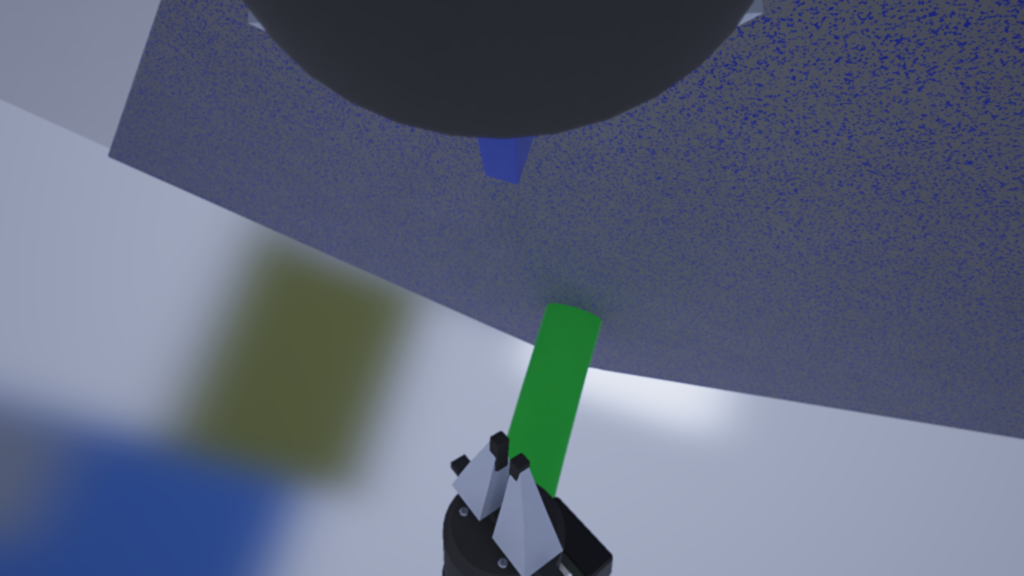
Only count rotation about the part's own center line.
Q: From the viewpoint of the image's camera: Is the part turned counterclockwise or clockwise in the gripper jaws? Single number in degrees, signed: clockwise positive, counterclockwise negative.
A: 18
